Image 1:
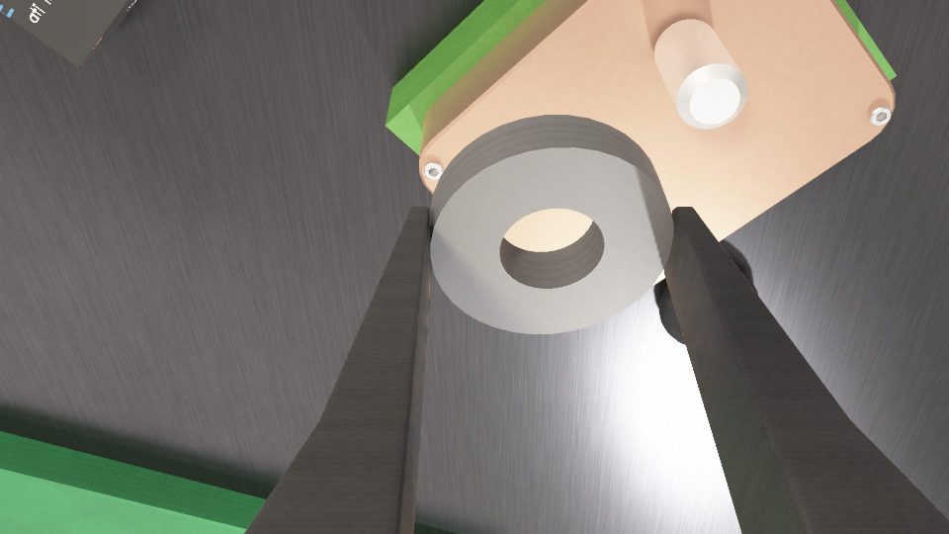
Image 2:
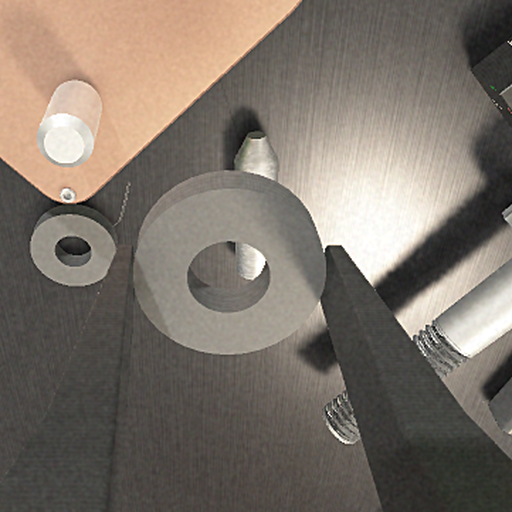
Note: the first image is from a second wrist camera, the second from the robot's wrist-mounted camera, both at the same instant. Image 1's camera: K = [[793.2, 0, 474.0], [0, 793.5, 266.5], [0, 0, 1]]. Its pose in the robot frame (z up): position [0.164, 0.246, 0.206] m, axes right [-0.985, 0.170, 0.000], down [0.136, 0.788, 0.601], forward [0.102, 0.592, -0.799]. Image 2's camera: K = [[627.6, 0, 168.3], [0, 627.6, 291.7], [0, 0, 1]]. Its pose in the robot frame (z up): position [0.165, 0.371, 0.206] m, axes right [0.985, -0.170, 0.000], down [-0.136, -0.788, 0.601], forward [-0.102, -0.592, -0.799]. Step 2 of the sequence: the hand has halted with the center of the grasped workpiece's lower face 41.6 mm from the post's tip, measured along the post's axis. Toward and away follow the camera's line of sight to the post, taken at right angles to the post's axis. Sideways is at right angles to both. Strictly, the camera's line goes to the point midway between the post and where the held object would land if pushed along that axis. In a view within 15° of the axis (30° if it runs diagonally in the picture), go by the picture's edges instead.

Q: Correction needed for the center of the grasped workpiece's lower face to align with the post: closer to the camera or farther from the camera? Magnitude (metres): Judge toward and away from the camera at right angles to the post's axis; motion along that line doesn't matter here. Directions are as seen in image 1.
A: 0.0161 m farther

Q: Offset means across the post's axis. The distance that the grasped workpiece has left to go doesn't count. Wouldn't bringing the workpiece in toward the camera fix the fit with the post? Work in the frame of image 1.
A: No

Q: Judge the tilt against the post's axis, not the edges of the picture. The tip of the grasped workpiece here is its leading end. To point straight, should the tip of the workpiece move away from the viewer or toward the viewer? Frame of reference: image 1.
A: away

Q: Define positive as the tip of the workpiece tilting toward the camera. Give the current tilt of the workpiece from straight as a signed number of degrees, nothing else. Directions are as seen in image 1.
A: 5.3

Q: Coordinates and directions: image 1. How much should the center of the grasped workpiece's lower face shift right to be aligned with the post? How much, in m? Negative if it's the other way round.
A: +0.0304

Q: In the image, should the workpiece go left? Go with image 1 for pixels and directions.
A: No
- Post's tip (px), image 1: (714, 101)
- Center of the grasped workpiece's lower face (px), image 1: (545, 214)
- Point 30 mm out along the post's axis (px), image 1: (762, 186)
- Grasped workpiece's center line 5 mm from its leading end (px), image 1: (549, 236)
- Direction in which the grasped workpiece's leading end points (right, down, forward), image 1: [-0.05, -0.66, 0.75]
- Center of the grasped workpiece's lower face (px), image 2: (226, 255)
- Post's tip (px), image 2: (64, 145)
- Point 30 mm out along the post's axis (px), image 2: (43, 210)
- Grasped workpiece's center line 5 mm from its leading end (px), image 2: (227, 269)
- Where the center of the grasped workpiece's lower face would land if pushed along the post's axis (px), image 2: (213, 155)
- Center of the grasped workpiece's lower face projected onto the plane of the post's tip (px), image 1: (529, 88)

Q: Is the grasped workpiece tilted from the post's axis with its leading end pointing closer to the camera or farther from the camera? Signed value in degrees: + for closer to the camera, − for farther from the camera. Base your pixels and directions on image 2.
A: -4.4

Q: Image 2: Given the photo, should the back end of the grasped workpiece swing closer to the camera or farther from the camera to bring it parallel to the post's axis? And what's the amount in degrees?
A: 4.4° farther

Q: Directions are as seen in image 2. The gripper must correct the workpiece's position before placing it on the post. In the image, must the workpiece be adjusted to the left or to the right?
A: To the left

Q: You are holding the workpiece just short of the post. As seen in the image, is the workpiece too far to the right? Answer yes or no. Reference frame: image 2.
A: Yes
